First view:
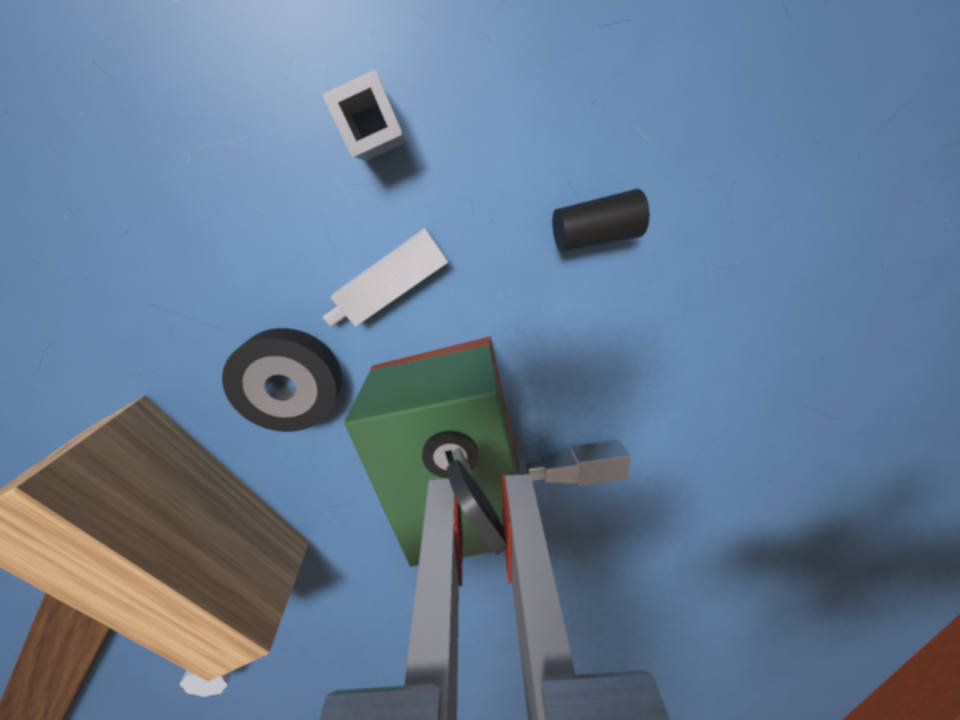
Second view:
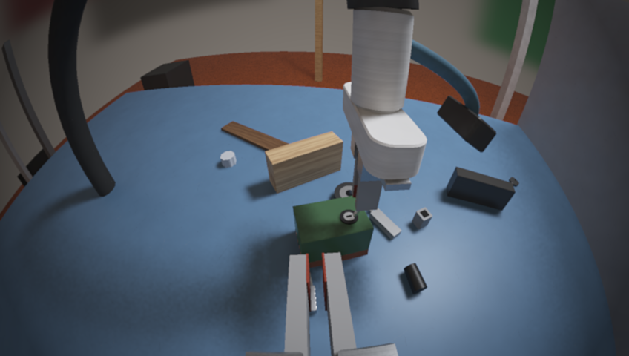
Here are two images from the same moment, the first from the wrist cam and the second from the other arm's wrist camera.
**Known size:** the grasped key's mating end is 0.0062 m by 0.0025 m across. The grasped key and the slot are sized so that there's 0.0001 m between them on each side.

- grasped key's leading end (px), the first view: (458, 453)
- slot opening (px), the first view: (450, 457)
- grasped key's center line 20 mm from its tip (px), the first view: (468, 479)
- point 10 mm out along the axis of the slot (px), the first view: (449, 476)
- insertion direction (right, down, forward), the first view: [-0.04, -0.43, 0.90]
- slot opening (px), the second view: (349, 216)
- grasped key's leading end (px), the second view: (353, 216)
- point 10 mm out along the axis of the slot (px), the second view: (349, 210)
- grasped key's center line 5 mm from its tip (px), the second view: (355, 213)
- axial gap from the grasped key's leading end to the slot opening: 3.4 mm
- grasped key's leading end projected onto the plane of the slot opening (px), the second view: (353, 218)
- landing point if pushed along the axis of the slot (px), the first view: (458, 446)
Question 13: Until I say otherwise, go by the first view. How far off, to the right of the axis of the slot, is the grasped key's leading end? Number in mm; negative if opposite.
2.9
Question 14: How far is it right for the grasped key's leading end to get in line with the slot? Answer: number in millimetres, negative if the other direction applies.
-2.9
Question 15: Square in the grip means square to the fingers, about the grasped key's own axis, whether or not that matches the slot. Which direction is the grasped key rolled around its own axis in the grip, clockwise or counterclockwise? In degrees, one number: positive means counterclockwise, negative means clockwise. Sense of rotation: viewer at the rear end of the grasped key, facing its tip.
29.7
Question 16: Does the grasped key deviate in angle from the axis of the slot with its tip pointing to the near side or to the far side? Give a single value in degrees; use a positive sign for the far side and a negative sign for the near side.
16.9
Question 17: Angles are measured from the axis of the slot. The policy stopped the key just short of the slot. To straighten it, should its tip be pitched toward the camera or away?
Its tip should be pitched toward the camera.
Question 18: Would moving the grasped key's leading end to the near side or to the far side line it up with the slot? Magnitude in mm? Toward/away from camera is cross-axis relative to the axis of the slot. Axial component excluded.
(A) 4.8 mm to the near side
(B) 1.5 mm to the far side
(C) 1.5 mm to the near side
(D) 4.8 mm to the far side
D
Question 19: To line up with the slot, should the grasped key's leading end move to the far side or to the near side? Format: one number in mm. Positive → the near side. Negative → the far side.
-4.8
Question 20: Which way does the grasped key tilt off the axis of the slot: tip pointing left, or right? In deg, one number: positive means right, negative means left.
-8.6
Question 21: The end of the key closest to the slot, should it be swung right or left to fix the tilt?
It should be swung right.
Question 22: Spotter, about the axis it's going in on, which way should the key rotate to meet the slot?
Clockwise
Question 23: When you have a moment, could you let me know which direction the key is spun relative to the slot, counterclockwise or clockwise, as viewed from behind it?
Counterclockwise
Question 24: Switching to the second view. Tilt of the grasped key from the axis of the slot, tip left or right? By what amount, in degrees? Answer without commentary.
17.8° left
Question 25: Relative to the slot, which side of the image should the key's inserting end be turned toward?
Right
